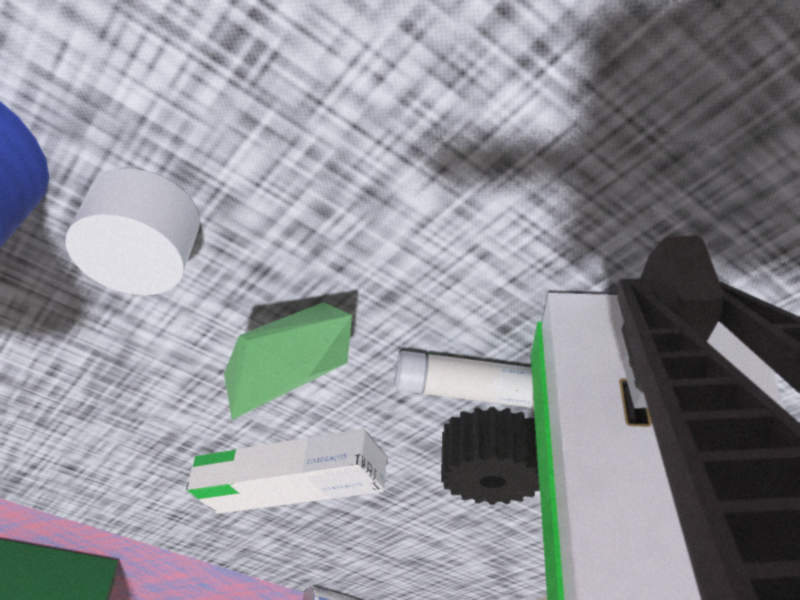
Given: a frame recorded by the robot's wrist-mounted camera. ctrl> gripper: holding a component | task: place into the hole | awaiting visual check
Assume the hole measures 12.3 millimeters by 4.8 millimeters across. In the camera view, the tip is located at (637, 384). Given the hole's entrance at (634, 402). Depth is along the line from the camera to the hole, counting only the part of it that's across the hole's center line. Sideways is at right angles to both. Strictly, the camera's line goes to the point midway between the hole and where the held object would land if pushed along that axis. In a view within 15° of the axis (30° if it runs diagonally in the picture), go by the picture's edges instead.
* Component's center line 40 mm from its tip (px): (685, 280)
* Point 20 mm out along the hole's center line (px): (655, 351)
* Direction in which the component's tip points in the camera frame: [0.05, 0.57, 0.82]
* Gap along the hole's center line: 7 mm
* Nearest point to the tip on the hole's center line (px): (641, 384)
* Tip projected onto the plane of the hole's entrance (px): (630, 401)
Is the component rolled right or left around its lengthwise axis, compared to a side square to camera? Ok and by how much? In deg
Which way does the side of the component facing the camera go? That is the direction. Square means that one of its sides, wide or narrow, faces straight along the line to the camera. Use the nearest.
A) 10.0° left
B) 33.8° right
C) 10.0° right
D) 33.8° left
B
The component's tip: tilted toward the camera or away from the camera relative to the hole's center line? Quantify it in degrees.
Away, 5.6°
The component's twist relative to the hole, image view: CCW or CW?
CCW
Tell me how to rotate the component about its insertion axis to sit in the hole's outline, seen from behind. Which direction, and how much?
Clockwise, 6.5 degrees
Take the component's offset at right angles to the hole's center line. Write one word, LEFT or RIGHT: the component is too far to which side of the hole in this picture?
LEFT
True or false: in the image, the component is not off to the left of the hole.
False
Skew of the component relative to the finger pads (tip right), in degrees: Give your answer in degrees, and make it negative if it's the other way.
2.8
